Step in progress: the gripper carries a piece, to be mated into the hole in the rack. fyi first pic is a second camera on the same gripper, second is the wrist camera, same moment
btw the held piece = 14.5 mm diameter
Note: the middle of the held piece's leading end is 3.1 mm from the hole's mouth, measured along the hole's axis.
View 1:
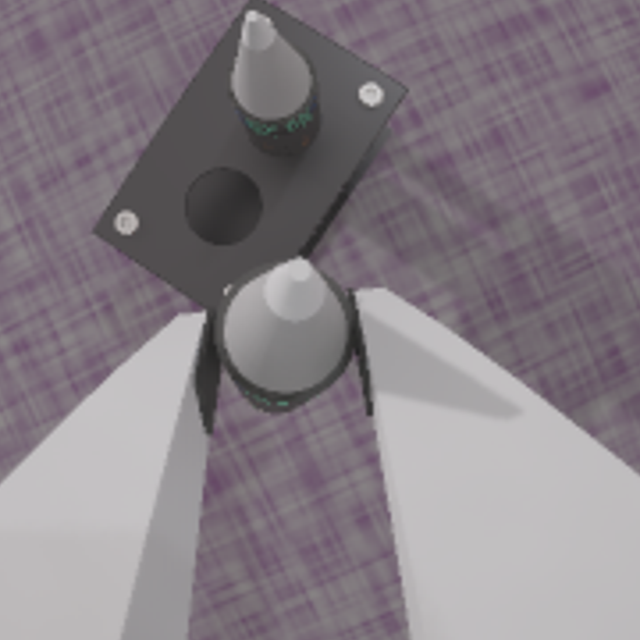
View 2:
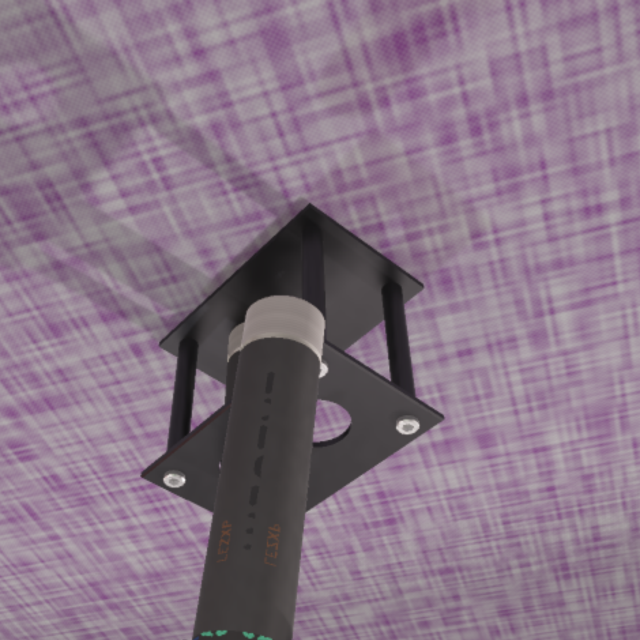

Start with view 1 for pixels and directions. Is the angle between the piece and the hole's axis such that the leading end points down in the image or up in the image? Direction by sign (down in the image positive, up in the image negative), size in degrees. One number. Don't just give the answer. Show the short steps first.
Leading end at [275, 376]
50 mm back along its center line: [281, 350]
If it were straight, that would be at [248, 417]
The difference has a component of 66.7 px up in the image
At about 7.85 px/mm, that's 66.7 / 7.85 = 8.5 mm
Its rear end leans asin(8.5 / 50) = 10° that way, so its leading end points down in the image
Answer: 10

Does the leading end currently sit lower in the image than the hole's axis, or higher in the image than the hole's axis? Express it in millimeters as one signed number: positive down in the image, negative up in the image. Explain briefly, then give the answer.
Leading end at [275, 376], hole at [223, 206]
Gap along the axis ≈ 3.1 mm
Pushed straight in, it lands at [276, 374]
Its miss has a component of 169.0 px down in the image
Scale that way ≈ 5.22 px/mm
Offset = 169.0 / 5.22 = 32.4 mm
Answer: 32.4

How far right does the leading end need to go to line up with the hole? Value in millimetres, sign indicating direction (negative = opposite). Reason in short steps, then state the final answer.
Leading end at [275, 376], hole at [223, 206]
Gap along the axis ≈ 3.1 mm
Pushed straight in, it lands at [276, 374]
Its miss has a component of 53.3 px right
Scale that way ≈ 5.2 px/mm
Offset = 53.3 / 5.2 = 10.2 mm
Answer: -10.2

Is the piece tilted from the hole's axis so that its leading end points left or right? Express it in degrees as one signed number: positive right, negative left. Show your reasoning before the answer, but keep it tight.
Leading end at [275, 376]
50 mm back along its center line: [281, 350]
If it were straight, that would be at [248, 417]
The difference has a component of 32.7 px right
At about 7.89 px/mm, that's 32.7 / 7.89 = 4.1 mm
Its rear end leans asin(4.1 / 50) = 5° that way, so its leading end points left
Answer: -5
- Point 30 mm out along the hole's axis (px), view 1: [197, 186]
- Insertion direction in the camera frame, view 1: [0.06, -0.04, 1.00]
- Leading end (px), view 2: [285, 316]
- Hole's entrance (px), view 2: [315, 424]
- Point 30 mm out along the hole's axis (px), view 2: [318, 546]
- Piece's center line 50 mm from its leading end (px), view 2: [251, 574]
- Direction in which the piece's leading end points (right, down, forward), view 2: [0.12, -0.79, 0.60]
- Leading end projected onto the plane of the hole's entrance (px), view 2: [285, 305]
